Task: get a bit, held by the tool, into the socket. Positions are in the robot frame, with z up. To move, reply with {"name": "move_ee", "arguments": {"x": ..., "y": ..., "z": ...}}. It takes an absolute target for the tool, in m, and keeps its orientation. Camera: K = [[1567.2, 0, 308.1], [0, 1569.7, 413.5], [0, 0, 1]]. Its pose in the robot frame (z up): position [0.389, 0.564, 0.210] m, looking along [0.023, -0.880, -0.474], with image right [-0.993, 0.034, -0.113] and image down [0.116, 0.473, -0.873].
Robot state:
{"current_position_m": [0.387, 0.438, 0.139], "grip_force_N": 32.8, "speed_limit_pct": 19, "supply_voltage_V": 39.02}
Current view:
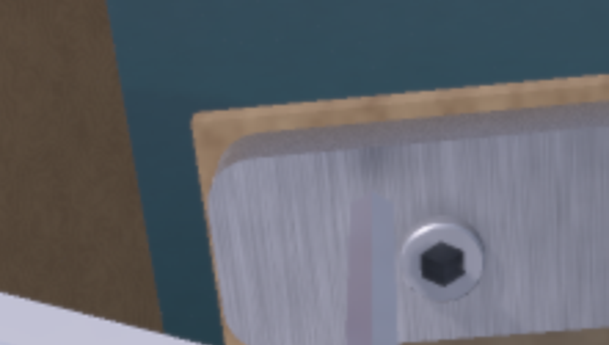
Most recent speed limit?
19%

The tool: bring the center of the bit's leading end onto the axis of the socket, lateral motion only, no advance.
{"name": "move_ee", "arguments": {"x": 0.379, "y": 0.439, "z": 0.129}}
